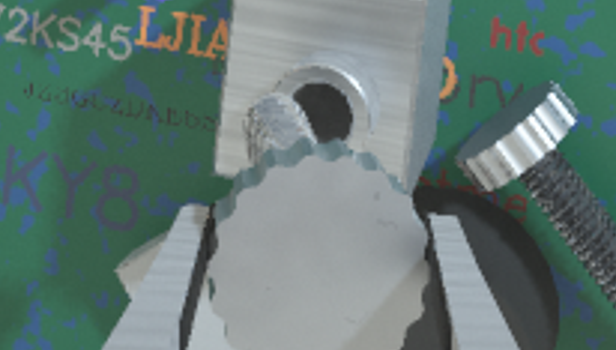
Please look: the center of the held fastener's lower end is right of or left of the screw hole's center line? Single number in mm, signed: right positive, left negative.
-5.7
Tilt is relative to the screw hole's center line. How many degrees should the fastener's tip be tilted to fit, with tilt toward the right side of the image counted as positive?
20.3°
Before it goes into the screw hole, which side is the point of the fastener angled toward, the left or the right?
It's angled toward the left.
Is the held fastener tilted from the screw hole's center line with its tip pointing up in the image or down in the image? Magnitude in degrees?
Down, 2.3°
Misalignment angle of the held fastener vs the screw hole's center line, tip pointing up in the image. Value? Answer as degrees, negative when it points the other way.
-2.3
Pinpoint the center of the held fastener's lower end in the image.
(274, 124)
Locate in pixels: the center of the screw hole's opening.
(318, 117)
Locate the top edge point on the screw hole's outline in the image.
(318, 82)
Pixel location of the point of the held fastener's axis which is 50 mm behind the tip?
(304, 218)
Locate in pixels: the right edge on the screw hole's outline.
(351, 119)
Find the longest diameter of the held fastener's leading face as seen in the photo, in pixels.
64 px
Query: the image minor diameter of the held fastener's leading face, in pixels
61 px
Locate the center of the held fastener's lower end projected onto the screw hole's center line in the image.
(304, 136)
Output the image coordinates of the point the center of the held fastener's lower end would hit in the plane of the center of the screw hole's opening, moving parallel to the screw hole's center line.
(290, 106)
